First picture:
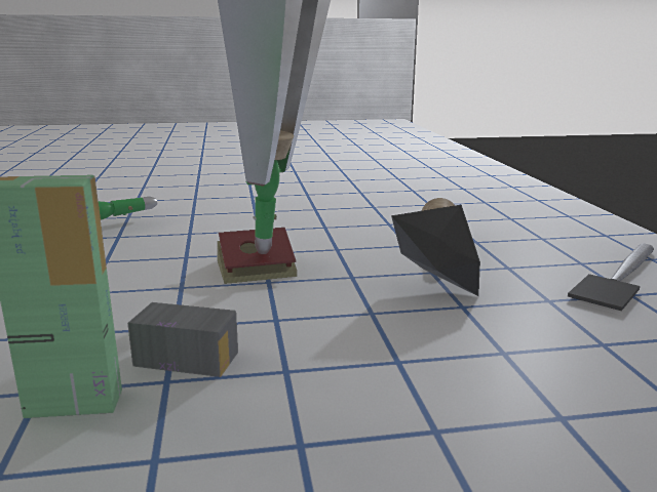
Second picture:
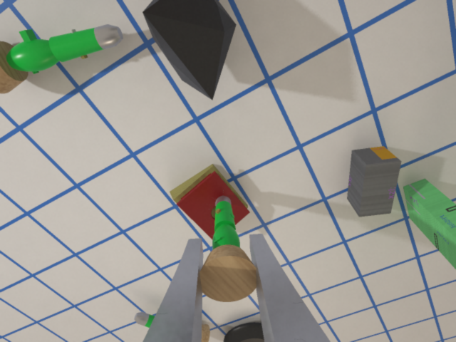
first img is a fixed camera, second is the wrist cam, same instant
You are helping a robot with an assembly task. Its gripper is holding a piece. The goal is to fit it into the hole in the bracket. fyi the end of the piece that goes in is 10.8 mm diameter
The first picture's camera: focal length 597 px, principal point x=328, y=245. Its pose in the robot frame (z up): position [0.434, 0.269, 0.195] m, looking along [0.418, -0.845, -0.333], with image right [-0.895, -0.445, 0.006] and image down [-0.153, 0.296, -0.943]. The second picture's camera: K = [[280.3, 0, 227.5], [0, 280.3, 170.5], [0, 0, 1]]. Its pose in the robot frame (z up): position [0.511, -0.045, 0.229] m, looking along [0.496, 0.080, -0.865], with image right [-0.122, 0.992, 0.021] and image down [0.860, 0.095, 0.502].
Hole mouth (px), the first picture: x=249, y=246
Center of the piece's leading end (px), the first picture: x=262, y=252
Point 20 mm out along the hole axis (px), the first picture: x=250, y=222
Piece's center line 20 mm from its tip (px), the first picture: x=264, y=222
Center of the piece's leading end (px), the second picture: x=223, y=199
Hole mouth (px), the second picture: x=219, y=212
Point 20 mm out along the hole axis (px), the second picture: x=227, y=225
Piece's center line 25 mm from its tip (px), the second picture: x=224, y=219
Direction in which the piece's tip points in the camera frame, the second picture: [-0.05, -0.41, 0.91]
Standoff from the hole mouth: 1 mm
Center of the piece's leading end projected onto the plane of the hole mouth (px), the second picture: x=222, y=198
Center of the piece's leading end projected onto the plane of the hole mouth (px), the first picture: x=262, y=254
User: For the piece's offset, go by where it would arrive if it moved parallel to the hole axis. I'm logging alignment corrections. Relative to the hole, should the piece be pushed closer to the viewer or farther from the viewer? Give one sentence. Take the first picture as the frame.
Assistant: It should be pushed farther from the viewer.
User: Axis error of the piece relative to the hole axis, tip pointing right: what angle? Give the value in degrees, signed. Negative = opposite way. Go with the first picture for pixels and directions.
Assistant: -1
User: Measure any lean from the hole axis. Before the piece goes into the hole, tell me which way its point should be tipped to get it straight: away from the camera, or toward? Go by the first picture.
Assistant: Away
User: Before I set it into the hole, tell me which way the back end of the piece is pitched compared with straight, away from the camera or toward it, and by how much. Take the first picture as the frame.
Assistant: Away from the camera by 16°
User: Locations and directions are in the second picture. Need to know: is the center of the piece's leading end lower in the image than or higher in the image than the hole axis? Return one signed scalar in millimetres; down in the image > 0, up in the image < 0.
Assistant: -11
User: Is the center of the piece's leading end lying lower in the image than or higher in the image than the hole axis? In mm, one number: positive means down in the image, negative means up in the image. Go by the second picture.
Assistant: -11
